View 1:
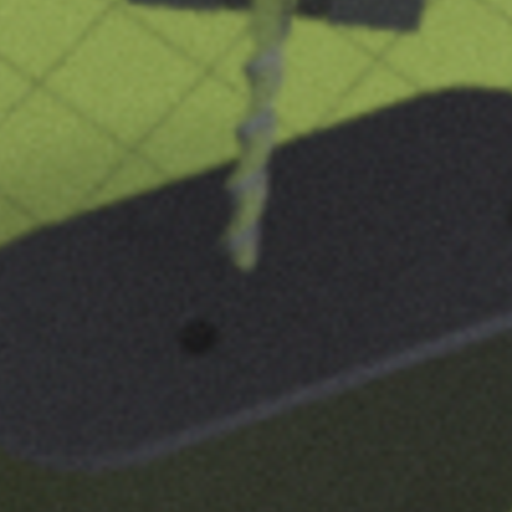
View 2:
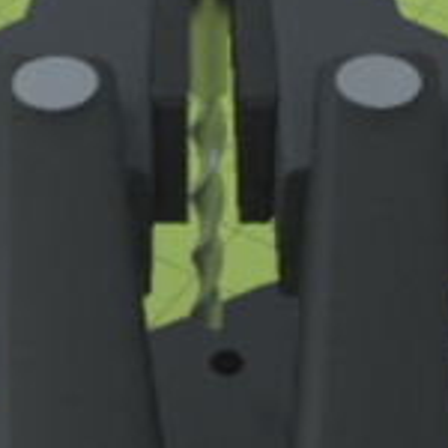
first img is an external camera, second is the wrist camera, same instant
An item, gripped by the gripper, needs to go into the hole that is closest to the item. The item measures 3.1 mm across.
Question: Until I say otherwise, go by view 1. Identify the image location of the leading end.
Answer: (236, 255)
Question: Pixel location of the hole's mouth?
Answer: (197, 335)
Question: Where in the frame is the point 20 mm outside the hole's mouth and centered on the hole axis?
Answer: (215, 196)
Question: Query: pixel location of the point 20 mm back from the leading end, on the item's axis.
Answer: (257, 106)
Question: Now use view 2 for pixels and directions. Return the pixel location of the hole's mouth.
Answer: (227, 362)
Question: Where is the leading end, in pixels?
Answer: (205, 321)
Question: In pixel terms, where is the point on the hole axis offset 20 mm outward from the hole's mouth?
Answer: (231, 229)
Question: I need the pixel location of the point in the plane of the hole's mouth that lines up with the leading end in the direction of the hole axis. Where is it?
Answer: (205, 377)
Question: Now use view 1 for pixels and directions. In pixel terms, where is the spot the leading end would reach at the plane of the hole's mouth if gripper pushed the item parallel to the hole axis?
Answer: (227, 316)
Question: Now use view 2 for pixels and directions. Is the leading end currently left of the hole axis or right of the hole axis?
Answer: Left
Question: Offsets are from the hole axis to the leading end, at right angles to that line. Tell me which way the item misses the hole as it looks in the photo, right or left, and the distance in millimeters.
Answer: Left, 2.1 millimeters
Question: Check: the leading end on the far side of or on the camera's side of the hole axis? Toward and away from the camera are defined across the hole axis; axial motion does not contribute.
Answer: Camera's side
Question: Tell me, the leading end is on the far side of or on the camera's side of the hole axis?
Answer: Camera's side
